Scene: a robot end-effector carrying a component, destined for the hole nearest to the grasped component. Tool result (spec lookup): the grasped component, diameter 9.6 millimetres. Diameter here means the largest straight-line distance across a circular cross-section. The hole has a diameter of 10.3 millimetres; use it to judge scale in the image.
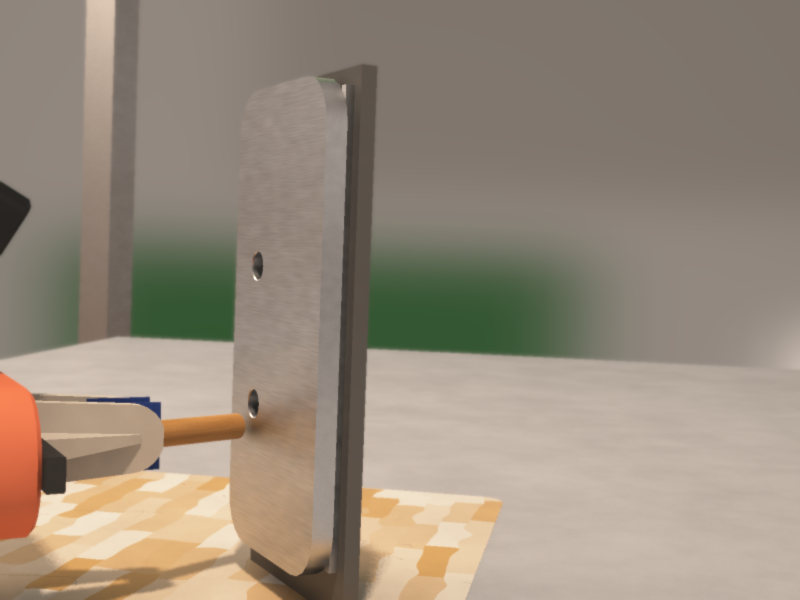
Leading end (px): [238, 425]
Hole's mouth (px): [253, 403]
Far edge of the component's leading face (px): [230, 426]
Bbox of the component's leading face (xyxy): [230, 414, 245, 437]
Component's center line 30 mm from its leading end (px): [175, 432]
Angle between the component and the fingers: 21°
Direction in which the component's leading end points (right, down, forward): [0.64, 0.01, 0.77]
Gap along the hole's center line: 2 mm
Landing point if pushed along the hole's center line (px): [243, 425]
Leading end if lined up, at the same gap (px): [248, 403]
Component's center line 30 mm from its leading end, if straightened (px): [160, 429]

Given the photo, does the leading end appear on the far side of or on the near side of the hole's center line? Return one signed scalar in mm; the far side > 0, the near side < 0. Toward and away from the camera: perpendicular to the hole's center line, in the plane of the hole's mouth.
11

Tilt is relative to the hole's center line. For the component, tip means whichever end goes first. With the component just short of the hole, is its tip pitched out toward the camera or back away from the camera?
Back away from the camera

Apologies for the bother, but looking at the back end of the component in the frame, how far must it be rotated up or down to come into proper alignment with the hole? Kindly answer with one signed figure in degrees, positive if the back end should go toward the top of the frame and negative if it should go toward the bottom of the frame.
+2°

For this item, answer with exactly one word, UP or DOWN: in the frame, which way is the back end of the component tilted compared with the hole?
DOWN
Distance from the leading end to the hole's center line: 14 mm
